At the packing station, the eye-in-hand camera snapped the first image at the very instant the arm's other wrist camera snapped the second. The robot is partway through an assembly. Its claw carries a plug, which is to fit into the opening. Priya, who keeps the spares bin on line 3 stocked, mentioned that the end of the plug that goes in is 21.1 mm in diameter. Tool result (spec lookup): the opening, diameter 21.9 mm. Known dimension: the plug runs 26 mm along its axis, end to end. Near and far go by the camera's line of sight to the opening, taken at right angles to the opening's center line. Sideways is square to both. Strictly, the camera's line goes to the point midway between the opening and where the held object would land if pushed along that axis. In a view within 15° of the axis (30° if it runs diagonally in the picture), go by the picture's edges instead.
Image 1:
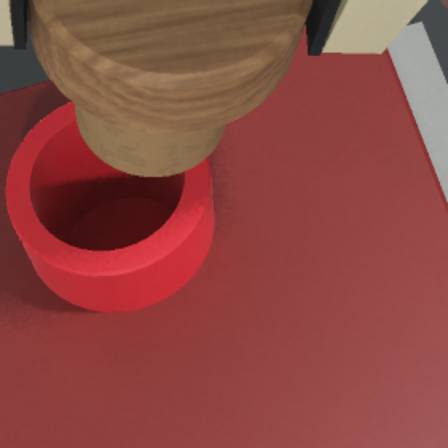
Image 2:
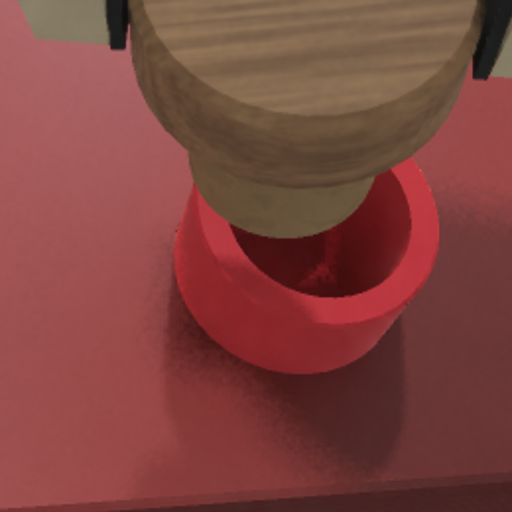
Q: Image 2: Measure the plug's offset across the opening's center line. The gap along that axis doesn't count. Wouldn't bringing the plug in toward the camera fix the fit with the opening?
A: No
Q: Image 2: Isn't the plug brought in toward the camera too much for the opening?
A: Yes
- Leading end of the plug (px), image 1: x=151, y=110
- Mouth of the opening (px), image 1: x=106, y=179
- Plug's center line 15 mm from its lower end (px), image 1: x=162, y=31
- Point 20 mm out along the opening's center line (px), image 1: x=82, y=93
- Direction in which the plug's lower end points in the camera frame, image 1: [-0.02, 0.32, 0.95]
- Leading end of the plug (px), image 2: x=282, y=155
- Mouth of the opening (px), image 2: x=319, y=210
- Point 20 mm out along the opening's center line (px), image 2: x=379, y=103
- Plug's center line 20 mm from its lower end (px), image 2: x=301, y=20
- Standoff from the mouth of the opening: 12 mm
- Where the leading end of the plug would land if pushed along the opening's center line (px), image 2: x=254, y=216
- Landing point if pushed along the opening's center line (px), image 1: x=159, y=161
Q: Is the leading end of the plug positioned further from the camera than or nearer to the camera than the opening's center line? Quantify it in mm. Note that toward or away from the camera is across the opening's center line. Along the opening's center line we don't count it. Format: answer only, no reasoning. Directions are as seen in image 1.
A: Further, 1 mm
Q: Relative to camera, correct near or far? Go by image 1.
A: Near
